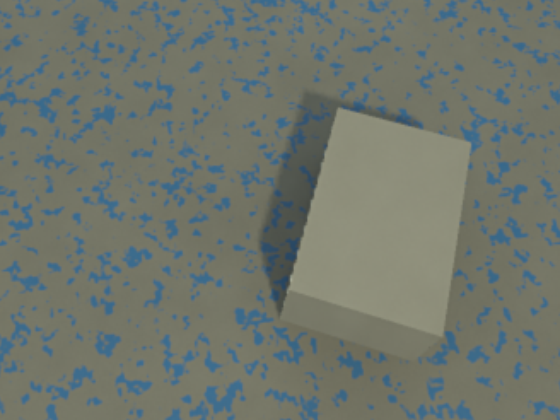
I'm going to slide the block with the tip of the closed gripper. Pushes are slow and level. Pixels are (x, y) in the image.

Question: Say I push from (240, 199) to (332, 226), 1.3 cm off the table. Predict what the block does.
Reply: It slides along with almost no turn.

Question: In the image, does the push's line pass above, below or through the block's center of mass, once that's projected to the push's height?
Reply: Through it

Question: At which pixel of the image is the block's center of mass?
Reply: (374, 231)

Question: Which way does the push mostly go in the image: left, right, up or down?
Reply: right
